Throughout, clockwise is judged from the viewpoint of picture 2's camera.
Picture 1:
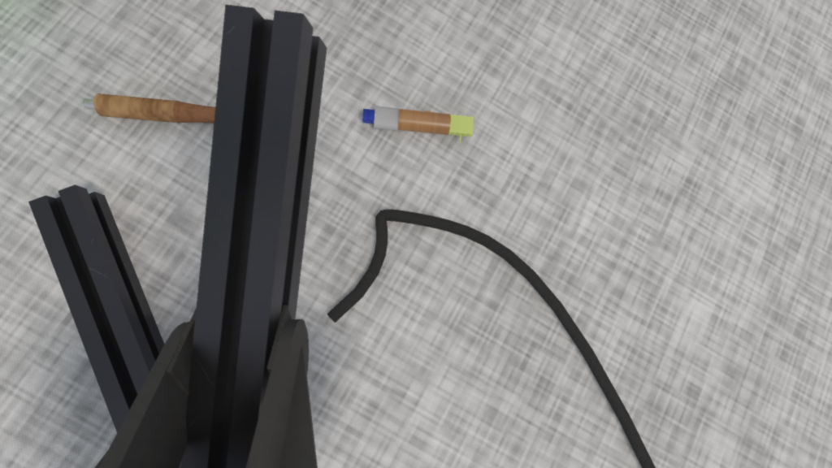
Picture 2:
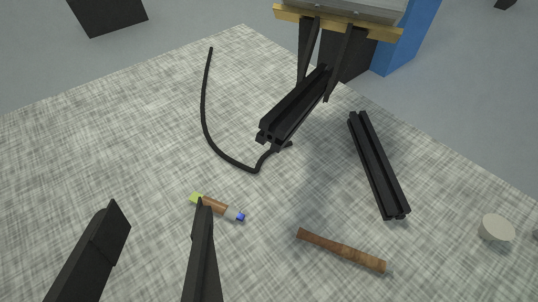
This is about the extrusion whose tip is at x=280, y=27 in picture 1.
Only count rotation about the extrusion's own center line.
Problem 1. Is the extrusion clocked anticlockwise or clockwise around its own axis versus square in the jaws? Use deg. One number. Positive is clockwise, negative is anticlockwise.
6.9
